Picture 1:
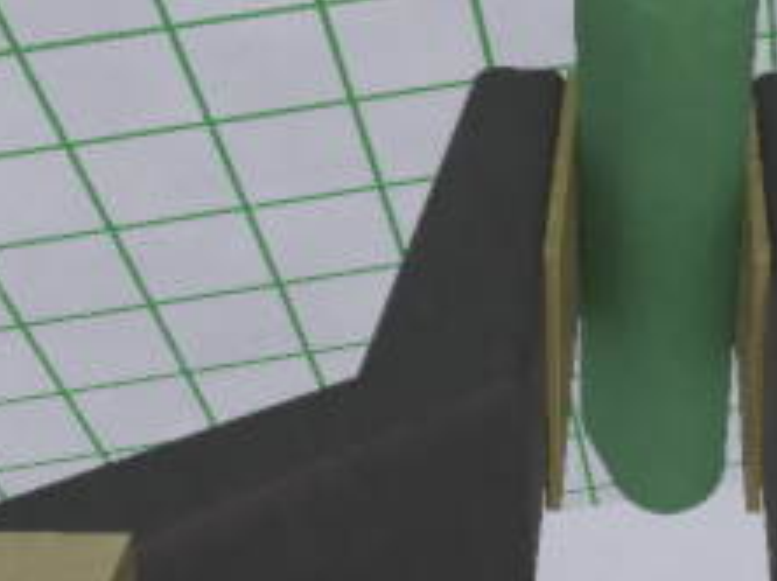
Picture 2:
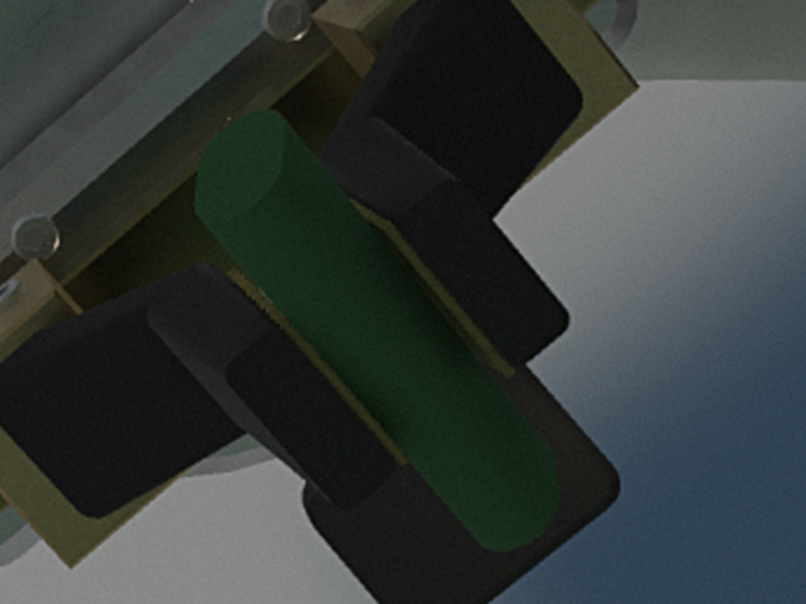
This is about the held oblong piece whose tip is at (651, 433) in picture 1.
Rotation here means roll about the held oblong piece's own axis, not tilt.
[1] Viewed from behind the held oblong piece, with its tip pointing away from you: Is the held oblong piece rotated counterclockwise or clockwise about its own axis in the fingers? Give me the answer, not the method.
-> counterclockwise

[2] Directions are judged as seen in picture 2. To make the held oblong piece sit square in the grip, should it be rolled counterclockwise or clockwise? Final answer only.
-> counterclockwise

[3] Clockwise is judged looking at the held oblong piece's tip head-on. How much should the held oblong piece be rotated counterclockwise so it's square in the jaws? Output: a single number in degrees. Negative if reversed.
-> 29.5

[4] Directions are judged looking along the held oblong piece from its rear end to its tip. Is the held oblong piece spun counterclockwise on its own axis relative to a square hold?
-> yes
